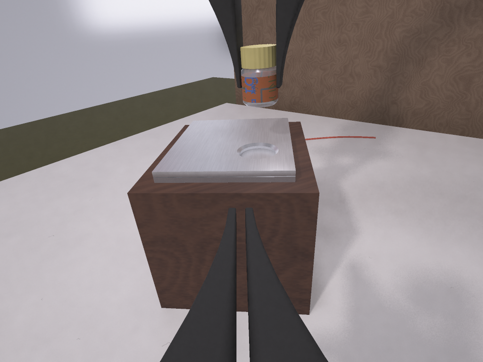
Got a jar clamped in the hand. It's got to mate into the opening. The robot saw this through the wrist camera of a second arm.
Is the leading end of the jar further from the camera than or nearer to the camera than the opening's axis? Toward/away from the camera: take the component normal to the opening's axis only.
further

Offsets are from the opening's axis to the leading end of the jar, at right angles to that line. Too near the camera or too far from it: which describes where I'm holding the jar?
Too far from it.

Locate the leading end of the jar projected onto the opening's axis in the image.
[256, 108]

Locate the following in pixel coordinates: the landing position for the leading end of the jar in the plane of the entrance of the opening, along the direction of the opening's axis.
[261, 143]

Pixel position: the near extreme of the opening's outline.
[257, 157]

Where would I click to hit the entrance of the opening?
[257, 150]

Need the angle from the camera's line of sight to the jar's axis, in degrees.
75.7°

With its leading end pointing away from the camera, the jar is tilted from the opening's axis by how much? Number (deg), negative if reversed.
+0.4

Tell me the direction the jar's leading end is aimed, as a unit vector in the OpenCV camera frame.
[0.07, 0.87, 0.49]
